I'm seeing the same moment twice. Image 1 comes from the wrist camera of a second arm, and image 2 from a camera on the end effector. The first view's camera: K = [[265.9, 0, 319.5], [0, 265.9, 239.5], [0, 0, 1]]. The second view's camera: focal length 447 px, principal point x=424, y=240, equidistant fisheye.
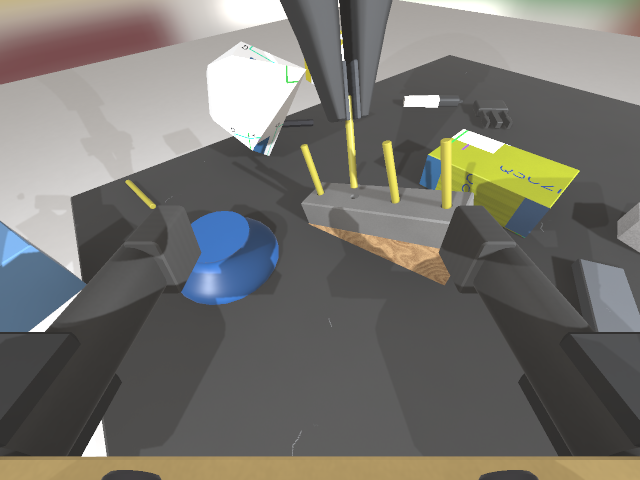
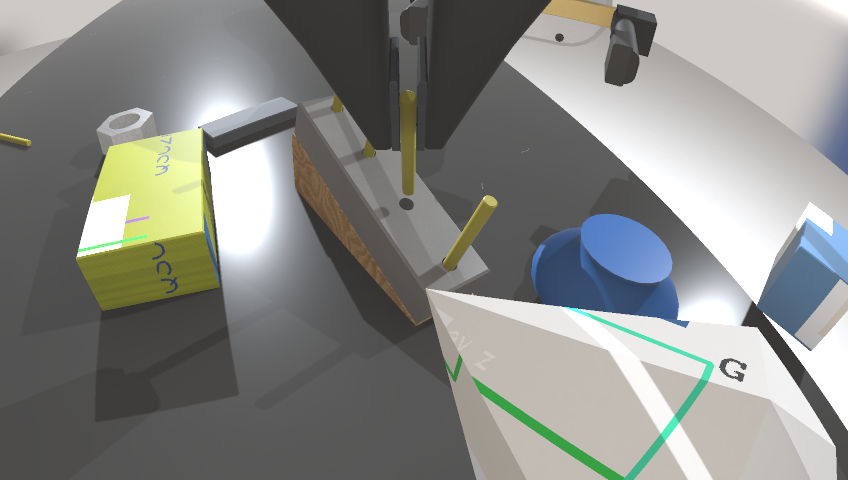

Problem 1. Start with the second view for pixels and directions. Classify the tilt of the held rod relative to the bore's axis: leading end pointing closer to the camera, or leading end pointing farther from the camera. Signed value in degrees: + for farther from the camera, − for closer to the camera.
+16
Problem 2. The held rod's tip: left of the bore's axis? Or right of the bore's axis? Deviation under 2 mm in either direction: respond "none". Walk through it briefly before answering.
Leading end at x=408, y=190, bore at x=406, y=204
Gap along the axis ≈ 6.4 mm
Pushed straight in, it lands at x=403, y=201
Its miss has a component of 3.3 px left
Scale that way ≈ 2.77 px/mm
Offset = 3.3 / 2.77 = 1.2 mm
So: none
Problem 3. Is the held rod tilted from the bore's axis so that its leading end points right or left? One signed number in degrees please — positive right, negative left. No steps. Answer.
+11
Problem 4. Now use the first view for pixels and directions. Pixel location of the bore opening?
x=354, y=196
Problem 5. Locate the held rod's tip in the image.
x=354, y=187
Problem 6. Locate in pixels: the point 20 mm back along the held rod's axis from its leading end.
x=351, y=154
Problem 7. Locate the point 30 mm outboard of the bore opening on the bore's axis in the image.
x=342, y=152
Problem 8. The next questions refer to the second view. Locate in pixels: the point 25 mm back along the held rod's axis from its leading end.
x=408, y=150
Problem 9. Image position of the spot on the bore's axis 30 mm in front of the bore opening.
x=431, y=145
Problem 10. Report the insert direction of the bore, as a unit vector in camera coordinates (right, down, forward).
[-0.29, 0.54, 0.79]
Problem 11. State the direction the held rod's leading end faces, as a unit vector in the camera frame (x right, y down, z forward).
[-0.03, 0.38, 0.92]
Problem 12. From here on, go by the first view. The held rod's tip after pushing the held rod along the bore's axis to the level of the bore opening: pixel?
x=356, y=196
